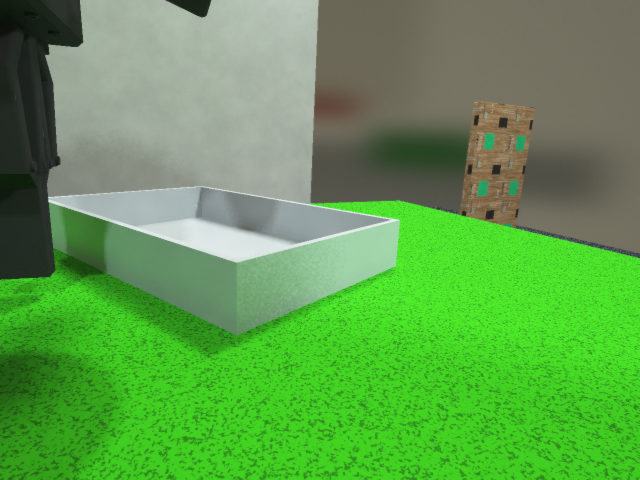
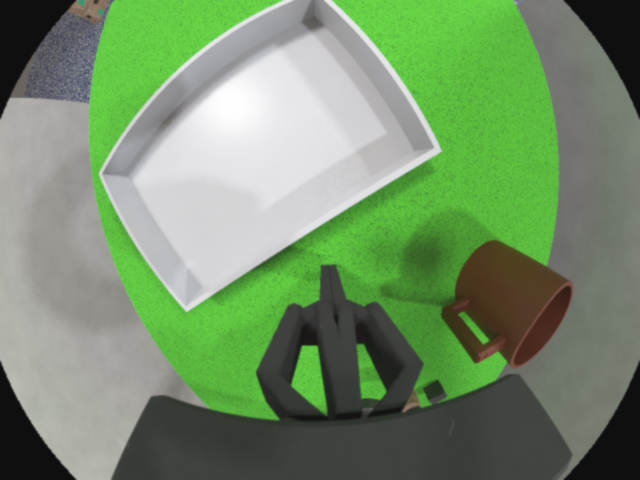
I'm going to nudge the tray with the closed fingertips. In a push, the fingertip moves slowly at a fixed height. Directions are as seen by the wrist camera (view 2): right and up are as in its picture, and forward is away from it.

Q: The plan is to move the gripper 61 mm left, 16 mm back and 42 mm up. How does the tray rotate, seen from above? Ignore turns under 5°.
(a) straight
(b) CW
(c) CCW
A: b

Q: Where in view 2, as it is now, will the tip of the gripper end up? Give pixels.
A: (241, 220)

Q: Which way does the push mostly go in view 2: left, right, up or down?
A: left

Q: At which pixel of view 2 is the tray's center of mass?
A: (237, 147)

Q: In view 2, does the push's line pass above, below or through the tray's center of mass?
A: Below it

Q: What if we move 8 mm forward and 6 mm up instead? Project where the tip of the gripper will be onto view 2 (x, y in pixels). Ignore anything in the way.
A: (327, 268)
